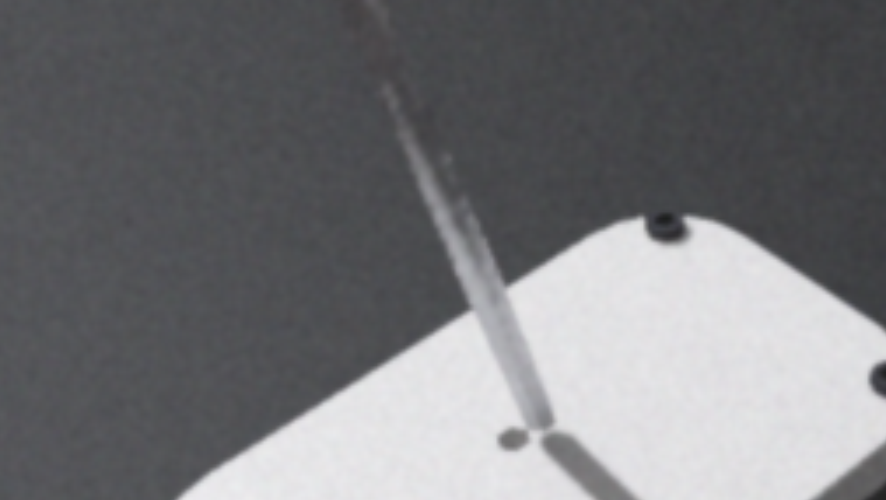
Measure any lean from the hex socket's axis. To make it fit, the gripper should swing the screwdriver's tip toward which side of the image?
Left
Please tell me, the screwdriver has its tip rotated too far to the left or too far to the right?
Too far to the right.
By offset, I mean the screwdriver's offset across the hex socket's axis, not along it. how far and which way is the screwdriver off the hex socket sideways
3.1 mm right
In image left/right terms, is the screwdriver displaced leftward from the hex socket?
No
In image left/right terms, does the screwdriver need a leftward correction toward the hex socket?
Yes
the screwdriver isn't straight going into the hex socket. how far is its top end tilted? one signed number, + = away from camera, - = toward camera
-5°
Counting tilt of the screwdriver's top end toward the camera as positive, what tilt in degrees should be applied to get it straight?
-5°
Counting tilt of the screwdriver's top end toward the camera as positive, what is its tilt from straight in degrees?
5°
